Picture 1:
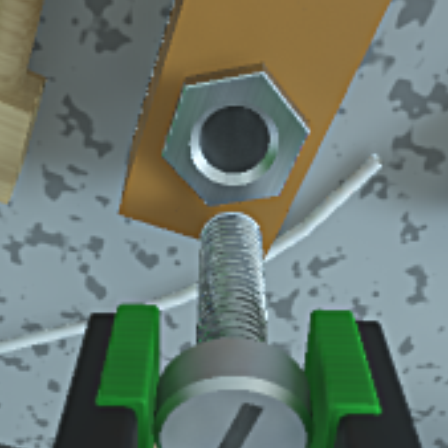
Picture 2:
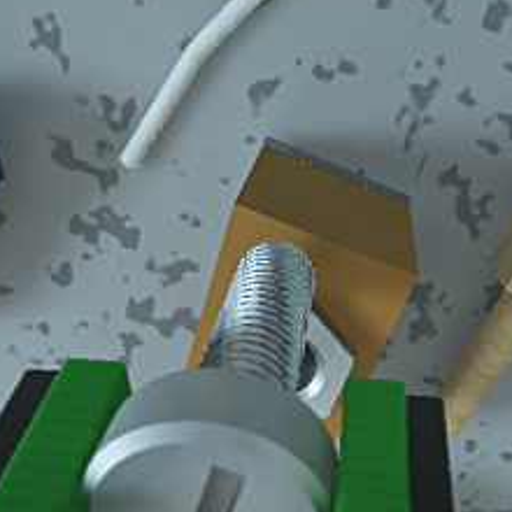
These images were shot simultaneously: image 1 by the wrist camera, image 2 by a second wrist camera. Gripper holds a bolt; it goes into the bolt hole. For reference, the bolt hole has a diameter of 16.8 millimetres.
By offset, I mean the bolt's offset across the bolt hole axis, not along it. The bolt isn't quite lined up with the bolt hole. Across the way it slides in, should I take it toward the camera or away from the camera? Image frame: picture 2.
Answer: away
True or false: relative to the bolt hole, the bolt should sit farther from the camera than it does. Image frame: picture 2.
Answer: True
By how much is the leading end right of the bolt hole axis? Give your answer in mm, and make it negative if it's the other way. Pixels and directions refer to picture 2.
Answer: -5.3
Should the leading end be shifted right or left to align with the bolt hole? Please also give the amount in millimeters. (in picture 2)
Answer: 5.3 mm right
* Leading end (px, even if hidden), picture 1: (231, 237)
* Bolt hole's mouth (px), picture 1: (234, 144)
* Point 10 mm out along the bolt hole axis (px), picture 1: (234, 164)
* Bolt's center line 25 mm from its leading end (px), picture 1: (231, 295)
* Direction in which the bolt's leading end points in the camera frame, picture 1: [0.03, -0.69, 0.72]
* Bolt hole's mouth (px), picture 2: (280, 369)
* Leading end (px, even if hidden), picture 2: (277, 275)
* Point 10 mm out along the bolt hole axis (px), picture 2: (274, 394)
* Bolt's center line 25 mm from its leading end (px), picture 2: (260, 336)
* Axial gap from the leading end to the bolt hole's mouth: 1.7 mm
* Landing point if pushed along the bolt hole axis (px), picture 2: (278, 271)
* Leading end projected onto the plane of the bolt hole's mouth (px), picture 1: (230, 234)
